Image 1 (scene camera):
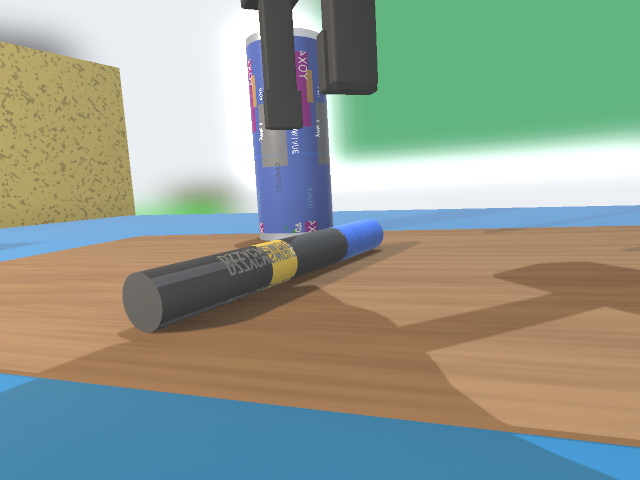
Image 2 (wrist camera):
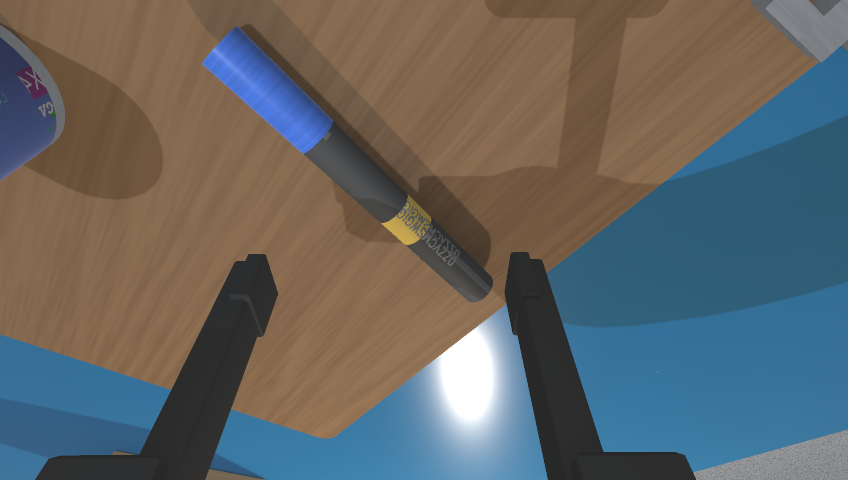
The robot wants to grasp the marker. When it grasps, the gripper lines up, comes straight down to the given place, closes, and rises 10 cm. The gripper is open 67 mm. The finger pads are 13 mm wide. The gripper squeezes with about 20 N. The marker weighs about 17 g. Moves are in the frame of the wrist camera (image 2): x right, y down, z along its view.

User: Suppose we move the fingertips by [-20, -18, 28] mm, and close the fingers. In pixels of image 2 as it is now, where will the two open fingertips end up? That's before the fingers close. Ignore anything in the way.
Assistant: [243, 216] and [434, 214]

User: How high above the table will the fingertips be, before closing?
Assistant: 28 mm

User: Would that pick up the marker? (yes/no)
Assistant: no

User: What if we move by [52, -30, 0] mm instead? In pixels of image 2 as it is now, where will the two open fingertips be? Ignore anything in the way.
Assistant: [454, 171] and [688, 169]

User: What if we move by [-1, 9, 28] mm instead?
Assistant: [298, 292] and [489, 291]

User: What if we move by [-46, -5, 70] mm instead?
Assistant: [223, 251] and [373, 250]

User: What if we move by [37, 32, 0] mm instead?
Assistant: [401, 385] and [636, 384]
